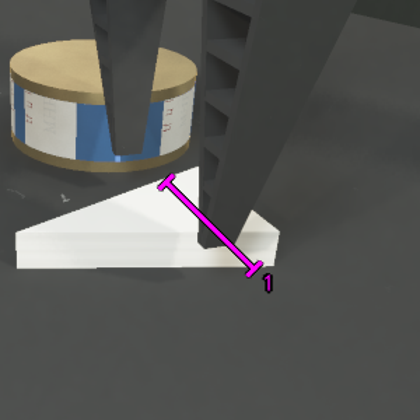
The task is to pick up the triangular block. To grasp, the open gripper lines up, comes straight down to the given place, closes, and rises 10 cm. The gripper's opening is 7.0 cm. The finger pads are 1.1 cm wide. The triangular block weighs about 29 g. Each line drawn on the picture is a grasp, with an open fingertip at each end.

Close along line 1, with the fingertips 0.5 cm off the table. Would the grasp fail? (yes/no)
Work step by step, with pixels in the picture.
Open fingertips: [166, 182] and [254, 269]
Way in: clear.
The fingers overlap it by 0.9 cm from their tips.
Width at the pads: 5.2 cm
Once gripped, the pads press on it about 20° from head-on.
Weight: about 29 g
Center of mass: [166, 224], 1.7 cm horizontally from the middle of where it's gripped
The pads can hold that.
Answer: no
